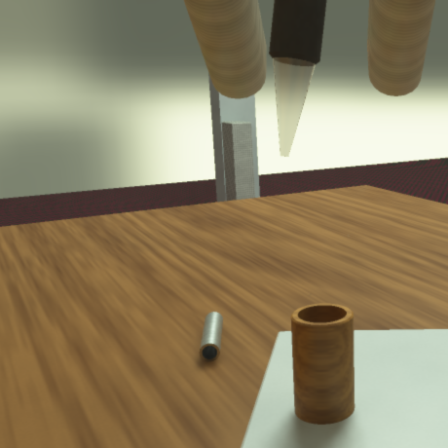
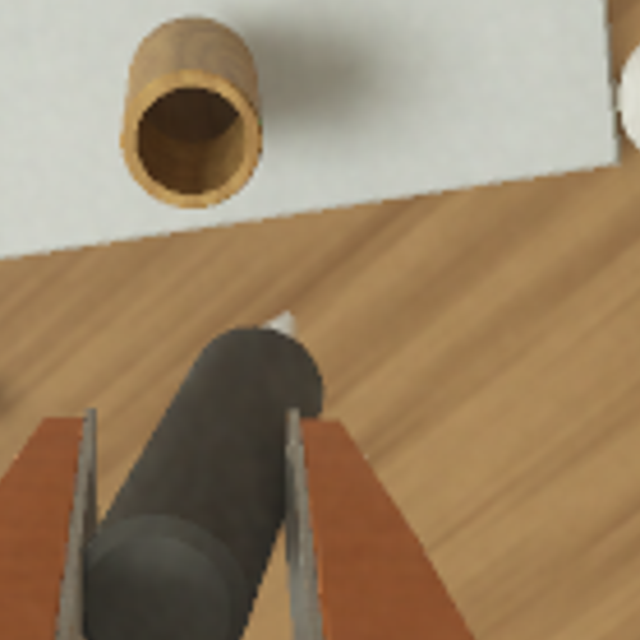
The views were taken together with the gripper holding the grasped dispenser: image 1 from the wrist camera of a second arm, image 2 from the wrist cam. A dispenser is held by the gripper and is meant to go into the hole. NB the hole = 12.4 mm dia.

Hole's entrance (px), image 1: x=322, y=313
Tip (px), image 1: x=284, y=156
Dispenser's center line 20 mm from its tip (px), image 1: x=293, y=65
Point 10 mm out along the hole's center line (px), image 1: x=321, y=275
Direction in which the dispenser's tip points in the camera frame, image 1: [-0.12, 0.99, 0.10]
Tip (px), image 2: x=287, y=323
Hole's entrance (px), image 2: x=191, y=141
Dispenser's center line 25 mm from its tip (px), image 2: x=250, y=403
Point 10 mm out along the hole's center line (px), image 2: x=191, y=167
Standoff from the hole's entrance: 40.7 mm
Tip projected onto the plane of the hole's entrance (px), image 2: x=273, y=190
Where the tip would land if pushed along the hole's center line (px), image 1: x=290, y=326
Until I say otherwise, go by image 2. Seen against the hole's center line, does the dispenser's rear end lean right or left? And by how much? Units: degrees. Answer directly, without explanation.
9° left
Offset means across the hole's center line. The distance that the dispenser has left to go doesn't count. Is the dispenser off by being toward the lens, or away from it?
Away from the lens, 6.1 mm.
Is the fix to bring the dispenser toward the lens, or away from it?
Toward the lens, 6.1 mm.
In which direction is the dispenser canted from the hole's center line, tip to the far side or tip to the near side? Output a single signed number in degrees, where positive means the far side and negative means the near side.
6
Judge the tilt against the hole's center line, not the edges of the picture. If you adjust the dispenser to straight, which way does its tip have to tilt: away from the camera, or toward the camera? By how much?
Toward the camera, 6 degrees
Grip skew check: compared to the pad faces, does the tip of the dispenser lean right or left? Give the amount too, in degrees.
9° right
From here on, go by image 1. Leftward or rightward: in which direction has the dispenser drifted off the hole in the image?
Leftward
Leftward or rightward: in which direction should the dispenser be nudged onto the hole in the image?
Rightward
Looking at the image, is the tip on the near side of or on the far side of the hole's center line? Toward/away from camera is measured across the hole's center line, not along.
Near side
